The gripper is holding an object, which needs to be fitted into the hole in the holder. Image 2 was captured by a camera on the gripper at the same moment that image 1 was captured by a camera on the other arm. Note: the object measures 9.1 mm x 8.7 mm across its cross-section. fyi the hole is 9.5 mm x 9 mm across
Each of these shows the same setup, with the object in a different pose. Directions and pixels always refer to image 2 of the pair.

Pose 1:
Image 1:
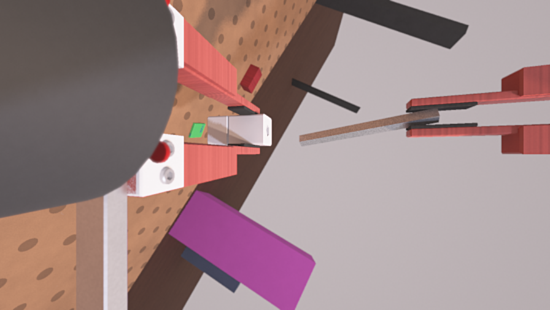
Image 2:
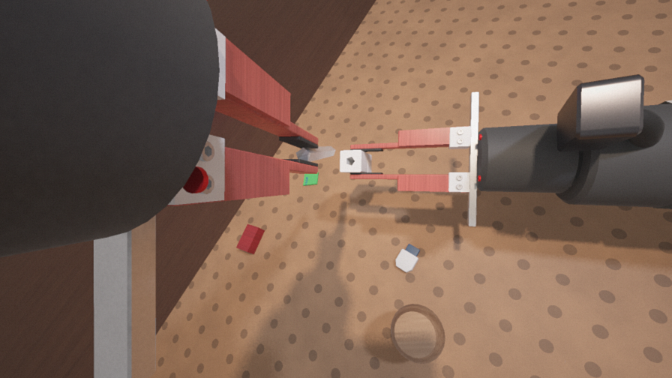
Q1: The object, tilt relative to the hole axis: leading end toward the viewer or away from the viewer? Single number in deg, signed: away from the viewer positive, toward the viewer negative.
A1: 14
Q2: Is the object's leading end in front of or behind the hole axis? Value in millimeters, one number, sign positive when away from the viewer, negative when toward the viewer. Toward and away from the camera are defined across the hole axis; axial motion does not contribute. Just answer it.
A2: 13.0
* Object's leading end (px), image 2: (330,151)
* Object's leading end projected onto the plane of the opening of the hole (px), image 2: (339,154)

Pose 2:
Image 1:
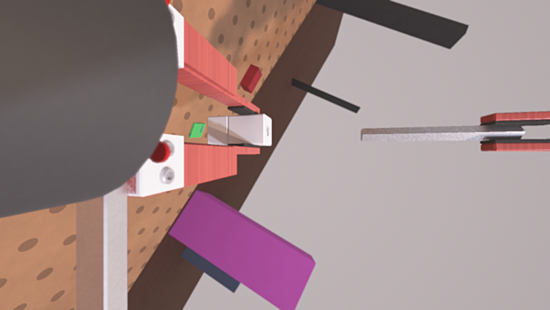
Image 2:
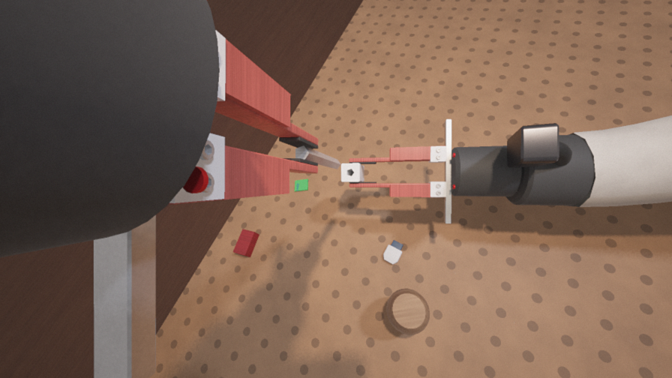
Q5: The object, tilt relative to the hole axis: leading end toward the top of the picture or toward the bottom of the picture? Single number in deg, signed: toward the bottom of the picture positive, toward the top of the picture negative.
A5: 0
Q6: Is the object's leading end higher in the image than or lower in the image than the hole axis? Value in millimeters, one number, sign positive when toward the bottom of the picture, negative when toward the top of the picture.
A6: -4.7
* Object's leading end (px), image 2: (335,164)
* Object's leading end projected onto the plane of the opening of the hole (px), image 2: (348,168)

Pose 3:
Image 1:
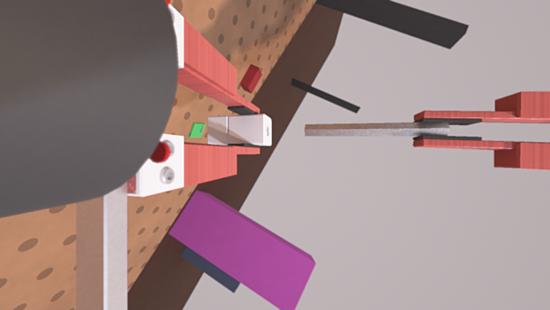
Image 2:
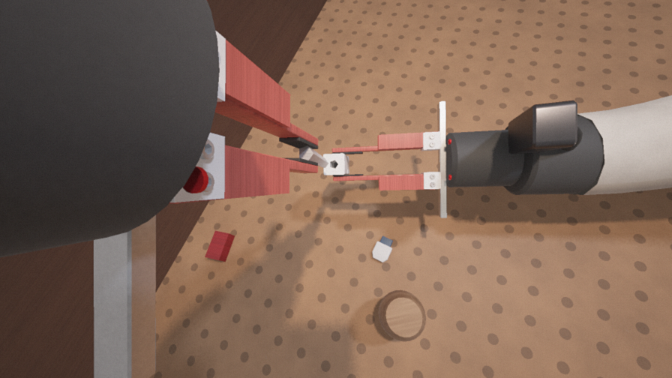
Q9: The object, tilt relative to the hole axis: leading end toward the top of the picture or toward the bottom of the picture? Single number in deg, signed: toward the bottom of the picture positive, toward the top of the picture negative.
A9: 2
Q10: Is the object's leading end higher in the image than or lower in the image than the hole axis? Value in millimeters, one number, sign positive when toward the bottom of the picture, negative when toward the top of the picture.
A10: 0.0
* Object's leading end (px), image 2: (323,163)
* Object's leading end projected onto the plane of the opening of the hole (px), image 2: (329,164)

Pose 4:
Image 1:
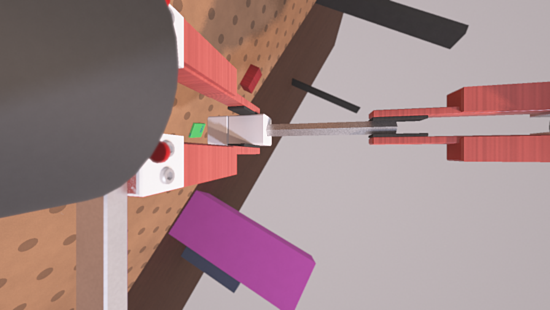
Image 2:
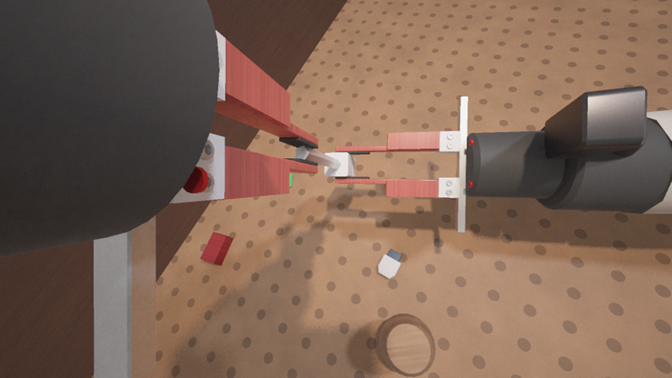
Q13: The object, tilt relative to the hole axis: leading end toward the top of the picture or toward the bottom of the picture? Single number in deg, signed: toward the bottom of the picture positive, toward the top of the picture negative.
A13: 0
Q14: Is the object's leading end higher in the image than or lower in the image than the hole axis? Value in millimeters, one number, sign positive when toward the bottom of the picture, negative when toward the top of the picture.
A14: 0.0
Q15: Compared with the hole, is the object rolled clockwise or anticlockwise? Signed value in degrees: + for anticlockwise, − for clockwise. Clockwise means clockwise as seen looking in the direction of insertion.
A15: 0
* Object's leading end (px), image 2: (335,164)
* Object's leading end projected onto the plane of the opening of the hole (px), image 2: (335,164)

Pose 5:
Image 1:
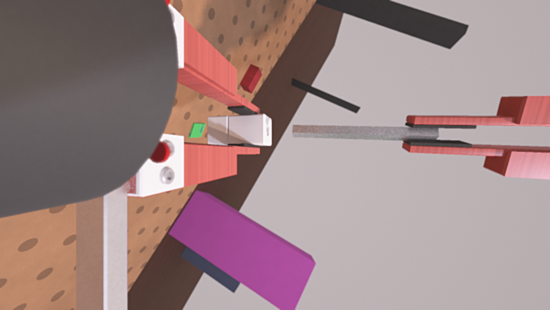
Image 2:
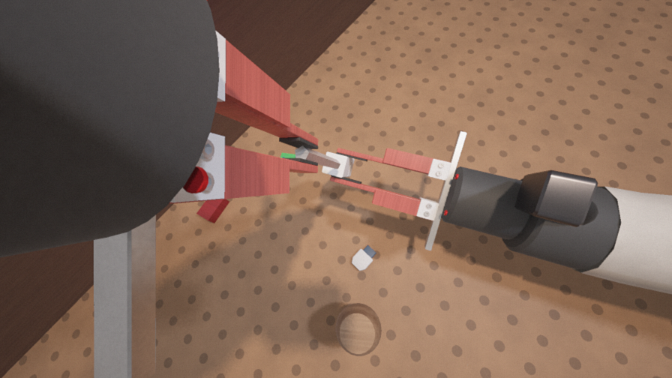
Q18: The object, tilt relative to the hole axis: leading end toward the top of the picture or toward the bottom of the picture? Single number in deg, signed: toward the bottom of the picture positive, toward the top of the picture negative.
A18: 3
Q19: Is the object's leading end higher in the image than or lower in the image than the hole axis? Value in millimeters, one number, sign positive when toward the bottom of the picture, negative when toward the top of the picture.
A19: 0.6
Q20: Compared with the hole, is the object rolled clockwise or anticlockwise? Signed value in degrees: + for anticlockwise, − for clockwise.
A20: 22
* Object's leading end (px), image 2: (335,164)
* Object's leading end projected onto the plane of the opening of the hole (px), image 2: (340,165)

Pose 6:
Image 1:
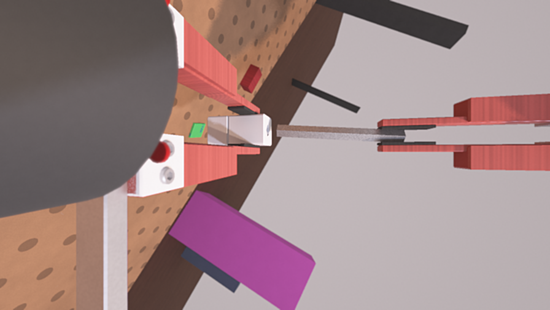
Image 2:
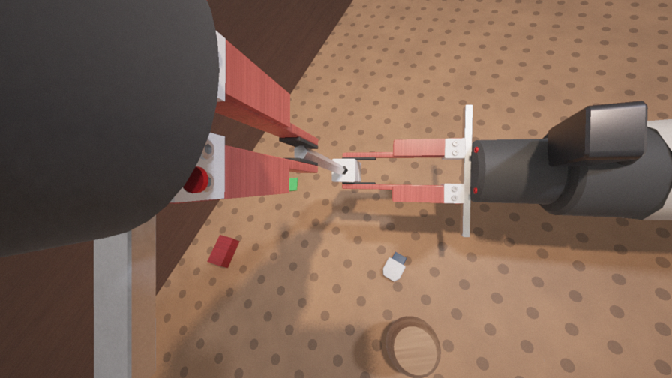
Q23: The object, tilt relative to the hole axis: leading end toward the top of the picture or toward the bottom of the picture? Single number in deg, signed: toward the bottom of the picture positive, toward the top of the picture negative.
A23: 4
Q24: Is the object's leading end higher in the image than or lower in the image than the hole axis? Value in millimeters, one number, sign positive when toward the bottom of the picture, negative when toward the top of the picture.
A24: -0.1
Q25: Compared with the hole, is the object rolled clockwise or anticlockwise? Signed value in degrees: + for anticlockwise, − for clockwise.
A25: 0
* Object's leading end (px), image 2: (339,169)
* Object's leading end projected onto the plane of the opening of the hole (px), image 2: (341,170)
